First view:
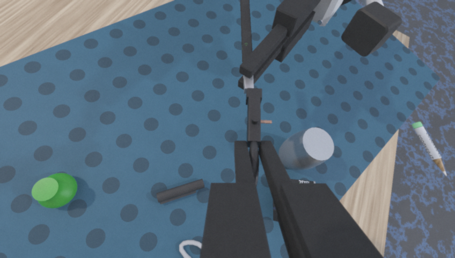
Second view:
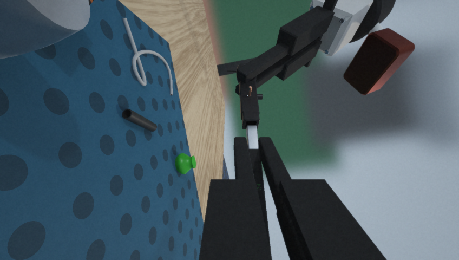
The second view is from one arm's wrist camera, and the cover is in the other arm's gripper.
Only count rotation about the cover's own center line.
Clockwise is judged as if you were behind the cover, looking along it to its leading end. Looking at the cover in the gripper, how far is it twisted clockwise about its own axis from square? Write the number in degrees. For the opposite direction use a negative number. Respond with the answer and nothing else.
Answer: 0

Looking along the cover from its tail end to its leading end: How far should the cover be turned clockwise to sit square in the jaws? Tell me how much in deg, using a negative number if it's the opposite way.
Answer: 0
